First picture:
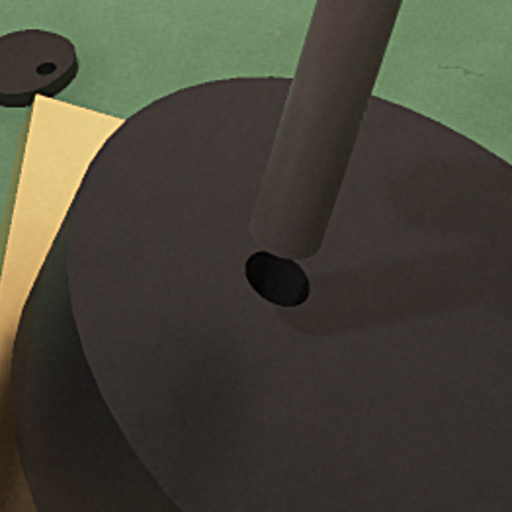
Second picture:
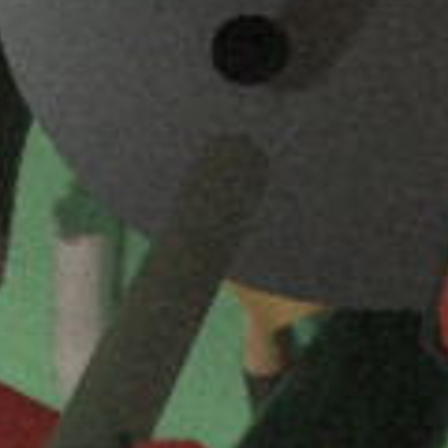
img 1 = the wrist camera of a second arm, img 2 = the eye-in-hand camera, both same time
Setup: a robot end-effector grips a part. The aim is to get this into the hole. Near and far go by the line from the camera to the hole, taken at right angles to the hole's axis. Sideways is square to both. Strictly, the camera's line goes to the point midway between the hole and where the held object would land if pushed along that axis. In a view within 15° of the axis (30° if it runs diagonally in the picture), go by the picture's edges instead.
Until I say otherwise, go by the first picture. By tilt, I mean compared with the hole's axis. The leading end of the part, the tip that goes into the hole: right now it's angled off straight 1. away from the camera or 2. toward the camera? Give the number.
2
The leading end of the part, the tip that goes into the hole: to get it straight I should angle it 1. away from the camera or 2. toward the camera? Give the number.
1
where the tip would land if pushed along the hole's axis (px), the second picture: (241, 108)
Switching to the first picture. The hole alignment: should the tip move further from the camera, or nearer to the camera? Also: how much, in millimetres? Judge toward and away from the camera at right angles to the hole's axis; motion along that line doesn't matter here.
6.4 mm further
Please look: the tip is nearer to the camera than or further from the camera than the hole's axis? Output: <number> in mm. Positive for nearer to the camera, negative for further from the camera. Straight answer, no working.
6.4
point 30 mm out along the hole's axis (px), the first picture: (396, 81)
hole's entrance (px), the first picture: (277, 278)
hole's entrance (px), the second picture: (249, 50)
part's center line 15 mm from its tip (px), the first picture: (322, 115)
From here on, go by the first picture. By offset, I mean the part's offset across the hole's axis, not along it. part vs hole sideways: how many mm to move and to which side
1.7 mm, right
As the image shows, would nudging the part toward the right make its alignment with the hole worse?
No
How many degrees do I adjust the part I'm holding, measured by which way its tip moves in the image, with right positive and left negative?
-11°
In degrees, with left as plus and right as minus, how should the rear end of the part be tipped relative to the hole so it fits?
-11°
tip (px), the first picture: (285, 234)
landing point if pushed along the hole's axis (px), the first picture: (243, 303)
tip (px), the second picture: (233, 166)
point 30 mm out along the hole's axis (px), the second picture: (226, 219)
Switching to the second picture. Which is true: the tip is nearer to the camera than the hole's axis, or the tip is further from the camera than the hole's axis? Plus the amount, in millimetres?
6.6 mm further
